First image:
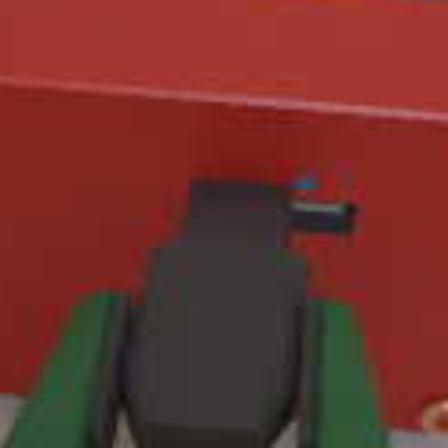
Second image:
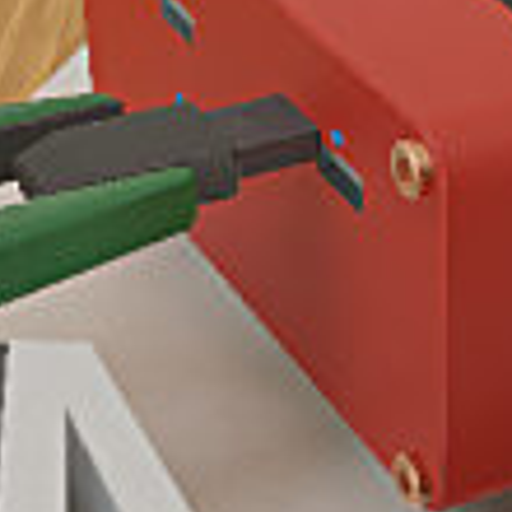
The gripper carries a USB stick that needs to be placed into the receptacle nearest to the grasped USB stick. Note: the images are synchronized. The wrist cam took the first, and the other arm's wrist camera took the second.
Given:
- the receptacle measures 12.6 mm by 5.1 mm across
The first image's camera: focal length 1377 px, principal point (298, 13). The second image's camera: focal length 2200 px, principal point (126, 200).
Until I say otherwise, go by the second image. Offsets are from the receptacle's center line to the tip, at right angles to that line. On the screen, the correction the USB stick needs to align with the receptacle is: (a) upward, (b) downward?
(b) downward

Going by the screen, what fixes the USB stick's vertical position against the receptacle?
Bring it lower

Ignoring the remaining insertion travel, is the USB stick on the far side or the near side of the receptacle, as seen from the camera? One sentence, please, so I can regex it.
It is on the far side.

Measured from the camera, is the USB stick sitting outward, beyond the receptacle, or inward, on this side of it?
Outward

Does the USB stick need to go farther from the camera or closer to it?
Closer to the camera, by 4.1 mm.
